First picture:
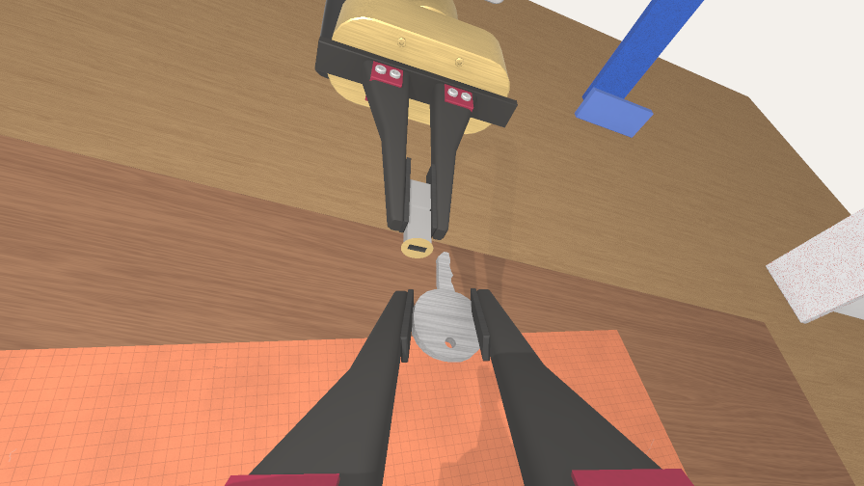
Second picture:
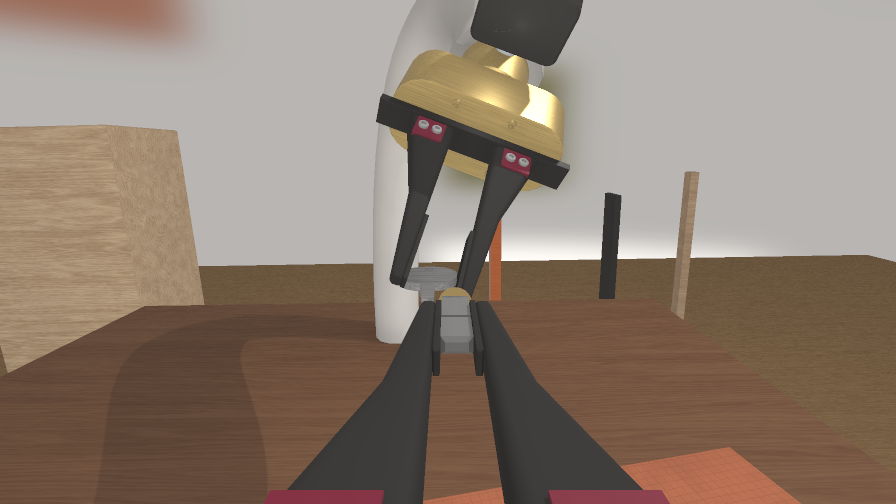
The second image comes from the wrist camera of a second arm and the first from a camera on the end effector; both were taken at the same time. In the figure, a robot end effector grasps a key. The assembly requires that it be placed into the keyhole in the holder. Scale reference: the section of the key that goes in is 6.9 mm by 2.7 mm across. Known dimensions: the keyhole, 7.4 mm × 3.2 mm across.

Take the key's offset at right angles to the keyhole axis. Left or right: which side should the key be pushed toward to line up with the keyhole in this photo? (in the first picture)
left

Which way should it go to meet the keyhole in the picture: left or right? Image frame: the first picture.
Left

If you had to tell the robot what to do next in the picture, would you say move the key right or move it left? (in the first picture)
I'd say move it left.

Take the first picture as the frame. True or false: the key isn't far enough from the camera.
False

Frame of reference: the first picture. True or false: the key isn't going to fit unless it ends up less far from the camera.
True

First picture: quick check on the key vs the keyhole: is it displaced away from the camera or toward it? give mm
away from the camera, 3.7 mm

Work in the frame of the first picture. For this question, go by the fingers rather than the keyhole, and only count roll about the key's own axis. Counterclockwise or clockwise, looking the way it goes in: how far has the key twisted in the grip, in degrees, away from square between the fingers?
clockwise, 20.4 degrees

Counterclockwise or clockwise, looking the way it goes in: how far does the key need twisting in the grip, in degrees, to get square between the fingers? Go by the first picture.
counterclockwise, 20.4 degrees

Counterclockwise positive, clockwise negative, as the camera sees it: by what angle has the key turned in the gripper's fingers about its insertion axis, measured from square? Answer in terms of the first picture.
-20.4°
